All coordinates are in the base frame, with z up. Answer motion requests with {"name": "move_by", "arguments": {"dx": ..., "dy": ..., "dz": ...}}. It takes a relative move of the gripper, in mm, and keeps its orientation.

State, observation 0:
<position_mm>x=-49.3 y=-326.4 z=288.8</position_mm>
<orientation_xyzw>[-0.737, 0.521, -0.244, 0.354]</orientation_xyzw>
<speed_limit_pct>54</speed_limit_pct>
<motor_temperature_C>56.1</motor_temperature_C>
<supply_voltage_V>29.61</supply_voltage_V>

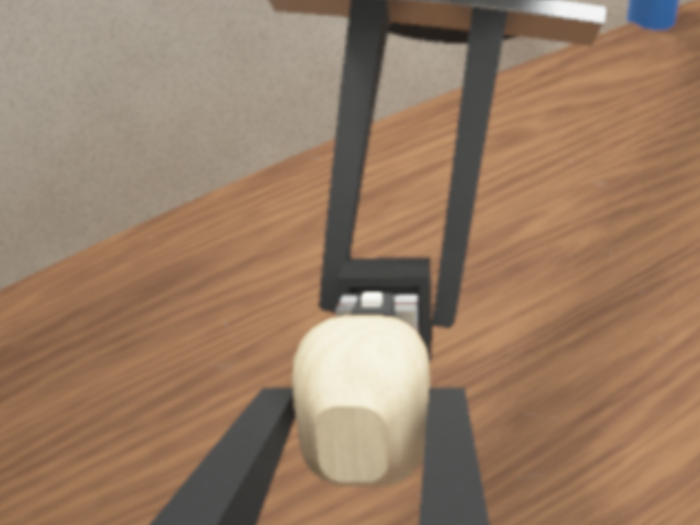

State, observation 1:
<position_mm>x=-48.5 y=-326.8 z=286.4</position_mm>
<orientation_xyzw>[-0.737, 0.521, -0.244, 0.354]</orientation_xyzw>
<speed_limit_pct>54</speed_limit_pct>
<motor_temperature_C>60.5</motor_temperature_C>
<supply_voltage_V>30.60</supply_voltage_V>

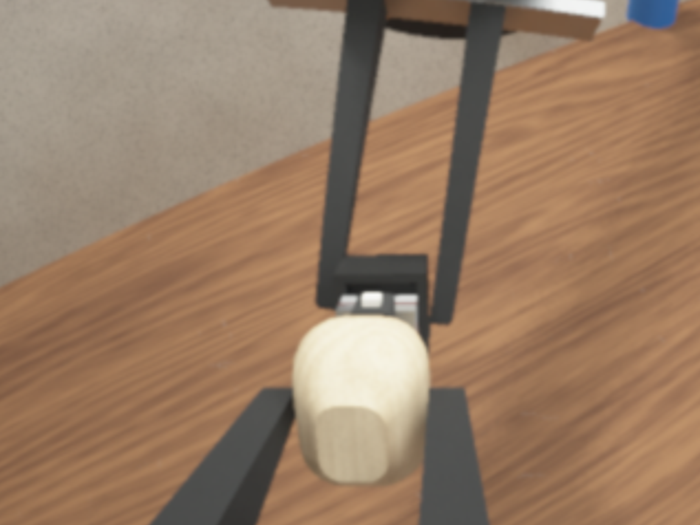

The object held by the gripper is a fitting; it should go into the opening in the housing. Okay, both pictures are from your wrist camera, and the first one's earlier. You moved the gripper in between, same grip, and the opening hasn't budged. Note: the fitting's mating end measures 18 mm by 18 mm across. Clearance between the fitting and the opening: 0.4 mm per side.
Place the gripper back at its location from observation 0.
{"name": "move_by", "arguments": {"dx": -0.8, "dy": 0.4, "dz": 2.4}}
